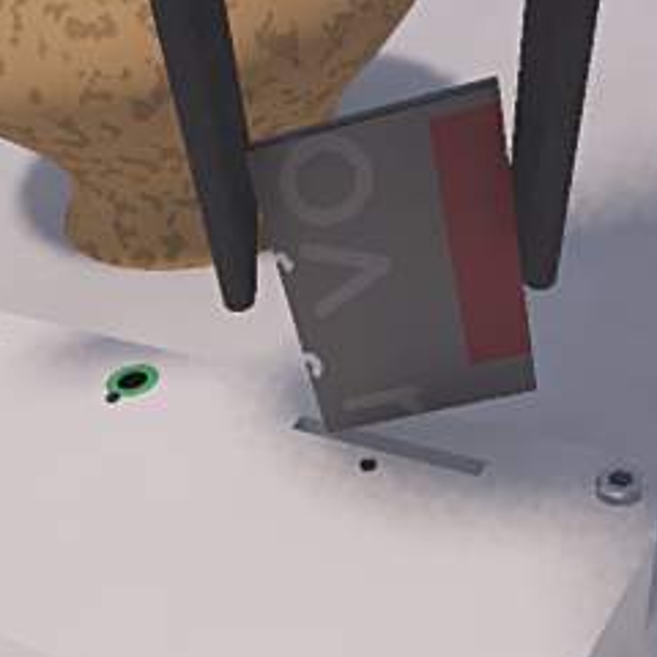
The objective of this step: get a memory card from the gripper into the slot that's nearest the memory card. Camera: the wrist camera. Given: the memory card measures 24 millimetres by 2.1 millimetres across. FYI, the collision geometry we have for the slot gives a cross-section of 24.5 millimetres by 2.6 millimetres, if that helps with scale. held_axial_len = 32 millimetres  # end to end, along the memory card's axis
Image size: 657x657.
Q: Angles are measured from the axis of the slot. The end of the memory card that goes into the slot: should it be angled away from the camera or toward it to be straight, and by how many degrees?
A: Away from the camera, 3.5°

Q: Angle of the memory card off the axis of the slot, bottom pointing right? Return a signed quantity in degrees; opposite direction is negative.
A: +6.2

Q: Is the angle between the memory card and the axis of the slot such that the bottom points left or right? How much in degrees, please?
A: 6.2° right

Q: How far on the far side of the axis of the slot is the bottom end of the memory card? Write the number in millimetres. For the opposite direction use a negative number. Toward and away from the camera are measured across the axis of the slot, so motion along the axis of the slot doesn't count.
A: +2.3

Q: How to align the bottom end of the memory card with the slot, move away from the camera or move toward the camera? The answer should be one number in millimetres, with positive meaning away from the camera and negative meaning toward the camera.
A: -2.3

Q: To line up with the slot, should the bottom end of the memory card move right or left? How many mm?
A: 5.3 mm left

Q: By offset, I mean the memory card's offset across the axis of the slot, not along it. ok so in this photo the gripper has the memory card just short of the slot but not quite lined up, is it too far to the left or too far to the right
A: too far to the right

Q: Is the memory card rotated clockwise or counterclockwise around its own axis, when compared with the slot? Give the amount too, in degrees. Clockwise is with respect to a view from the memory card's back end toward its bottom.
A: 30.0° counterclockwise

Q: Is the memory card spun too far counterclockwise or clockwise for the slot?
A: Counterclockwise
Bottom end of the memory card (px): [429, 408]
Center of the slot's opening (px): [385, 444]
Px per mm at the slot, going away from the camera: 5.4
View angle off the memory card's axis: 57.6°
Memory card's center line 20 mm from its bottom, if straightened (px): [416, 240]
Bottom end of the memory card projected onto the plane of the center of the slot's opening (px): [431, 426]
